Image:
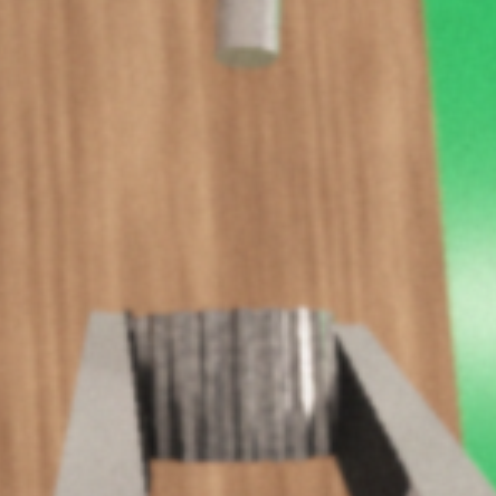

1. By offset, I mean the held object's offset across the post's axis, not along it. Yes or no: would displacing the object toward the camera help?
Yes
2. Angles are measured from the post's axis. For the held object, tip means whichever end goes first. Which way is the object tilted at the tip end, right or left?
Left
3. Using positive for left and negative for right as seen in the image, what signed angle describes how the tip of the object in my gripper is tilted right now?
4°
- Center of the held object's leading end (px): [230, 317]
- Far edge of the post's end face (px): [245, 68]
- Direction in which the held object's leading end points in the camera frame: [-0.02, -0.98, 0.18]
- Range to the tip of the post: 11.0 cm
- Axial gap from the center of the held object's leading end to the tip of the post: 30.5 mm
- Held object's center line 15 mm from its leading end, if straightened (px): [226, 442]
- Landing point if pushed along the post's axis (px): [236, 79]
